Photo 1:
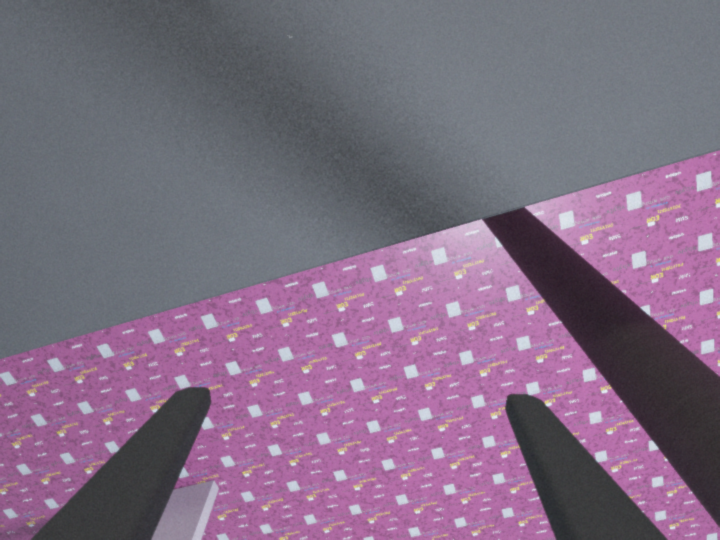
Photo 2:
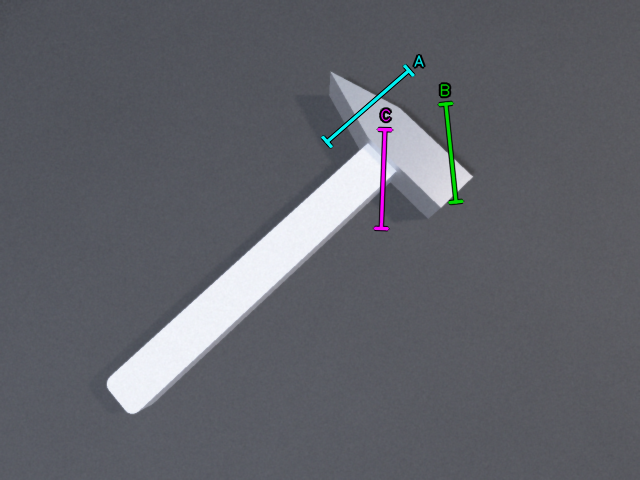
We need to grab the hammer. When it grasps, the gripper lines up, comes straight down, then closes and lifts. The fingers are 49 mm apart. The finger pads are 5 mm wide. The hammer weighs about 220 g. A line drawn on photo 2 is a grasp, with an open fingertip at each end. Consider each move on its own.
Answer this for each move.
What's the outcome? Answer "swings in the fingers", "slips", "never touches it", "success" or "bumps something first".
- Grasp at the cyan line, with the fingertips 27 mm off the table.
never touches it
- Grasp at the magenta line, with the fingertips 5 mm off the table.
bumps something first
